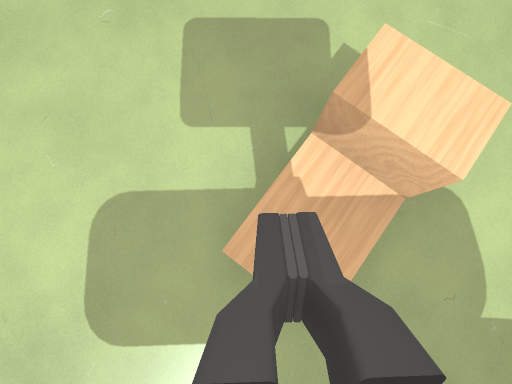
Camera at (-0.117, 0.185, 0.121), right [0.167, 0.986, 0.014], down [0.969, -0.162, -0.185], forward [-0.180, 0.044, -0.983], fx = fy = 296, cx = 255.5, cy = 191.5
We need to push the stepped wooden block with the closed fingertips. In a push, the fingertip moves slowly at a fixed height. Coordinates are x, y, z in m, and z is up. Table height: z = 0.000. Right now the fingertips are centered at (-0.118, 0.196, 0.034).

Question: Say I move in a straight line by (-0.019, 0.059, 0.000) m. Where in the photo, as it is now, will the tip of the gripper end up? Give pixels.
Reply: (459, 144)

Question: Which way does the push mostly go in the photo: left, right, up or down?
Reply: right

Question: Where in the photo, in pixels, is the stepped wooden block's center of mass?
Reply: (362, 161)

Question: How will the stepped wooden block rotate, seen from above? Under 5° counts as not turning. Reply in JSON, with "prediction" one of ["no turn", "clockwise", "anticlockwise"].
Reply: {"prediction": "anticlockwise"}
